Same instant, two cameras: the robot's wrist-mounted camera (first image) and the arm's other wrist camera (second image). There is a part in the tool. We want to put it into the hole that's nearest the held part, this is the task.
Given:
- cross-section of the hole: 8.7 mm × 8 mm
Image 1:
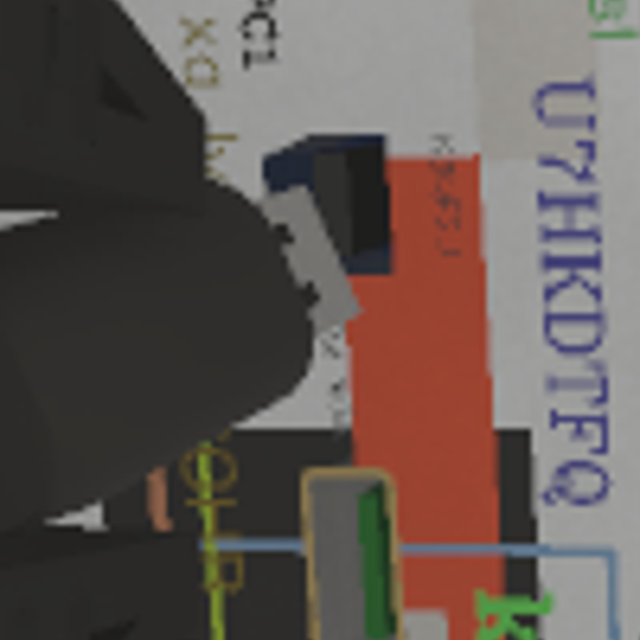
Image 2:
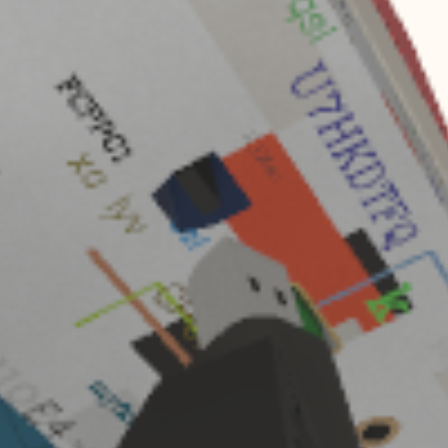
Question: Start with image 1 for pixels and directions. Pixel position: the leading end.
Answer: [280, 270]

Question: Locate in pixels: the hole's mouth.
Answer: [327, 205]

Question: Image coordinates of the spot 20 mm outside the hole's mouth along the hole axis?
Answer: [182, 239]

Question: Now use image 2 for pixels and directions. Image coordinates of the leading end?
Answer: [230, 271]

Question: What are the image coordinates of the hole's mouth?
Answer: [199, 196]

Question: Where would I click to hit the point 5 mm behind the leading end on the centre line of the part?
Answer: [240, 308]

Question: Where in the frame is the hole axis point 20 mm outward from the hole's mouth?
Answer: [232, 339]

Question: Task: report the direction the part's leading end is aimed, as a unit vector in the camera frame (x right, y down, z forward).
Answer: [-0.17, -0.79, 0.59]

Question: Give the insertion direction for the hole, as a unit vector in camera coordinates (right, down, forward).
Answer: [-0.14, -0.77, 0.62]

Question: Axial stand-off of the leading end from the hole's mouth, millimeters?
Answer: 8.6 mm

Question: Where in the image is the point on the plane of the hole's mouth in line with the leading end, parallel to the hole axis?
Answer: [216, 213]

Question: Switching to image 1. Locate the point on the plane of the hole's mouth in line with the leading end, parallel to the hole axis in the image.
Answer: [337, 254]

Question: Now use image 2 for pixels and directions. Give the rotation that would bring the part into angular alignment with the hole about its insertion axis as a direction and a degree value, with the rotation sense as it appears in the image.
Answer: clockwise 20 deg

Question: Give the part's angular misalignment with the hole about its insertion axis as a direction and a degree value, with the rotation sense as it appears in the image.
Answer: anticlockwise 20 deg

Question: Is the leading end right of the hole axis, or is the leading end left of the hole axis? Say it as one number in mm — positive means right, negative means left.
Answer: 1.3

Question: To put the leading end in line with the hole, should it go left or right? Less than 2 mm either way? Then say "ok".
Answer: ok

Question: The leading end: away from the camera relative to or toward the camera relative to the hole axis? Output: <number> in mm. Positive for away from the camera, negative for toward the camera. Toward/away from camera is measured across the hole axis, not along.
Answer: 2.8

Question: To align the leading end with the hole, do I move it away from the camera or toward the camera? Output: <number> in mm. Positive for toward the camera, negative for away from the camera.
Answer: 2.8

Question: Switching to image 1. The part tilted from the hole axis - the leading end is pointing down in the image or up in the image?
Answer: Up
